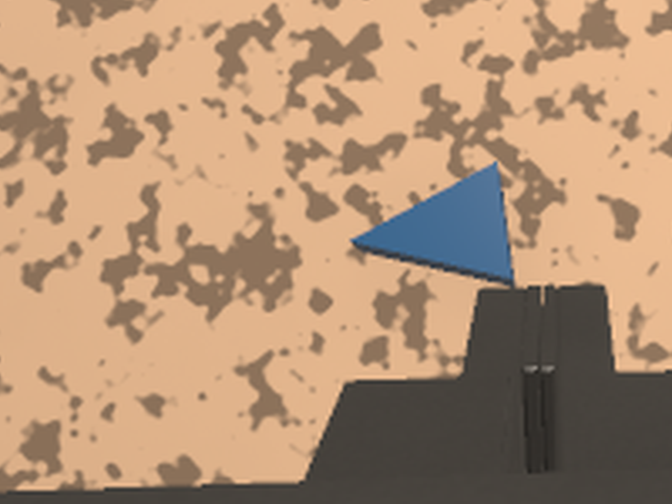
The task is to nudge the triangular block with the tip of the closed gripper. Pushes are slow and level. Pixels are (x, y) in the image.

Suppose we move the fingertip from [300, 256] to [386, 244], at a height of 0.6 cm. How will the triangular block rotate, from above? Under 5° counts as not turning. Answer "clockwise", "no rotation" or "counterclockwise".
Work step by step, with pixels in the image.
In the image, it goes mostly right.
The center of mass is at [456, 232].
The push's line passes through the center of mass.
Pushing right, through the center of mass, slides it with almost no turn.
Answer: no rotation
